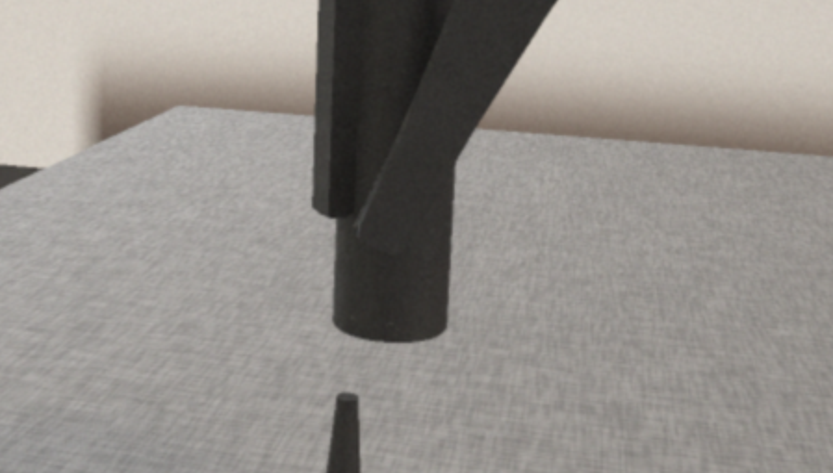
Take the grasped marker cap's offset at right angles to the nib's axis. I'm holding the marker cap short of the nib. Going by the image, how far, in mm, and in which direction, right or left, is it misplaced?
3.4 mm, right
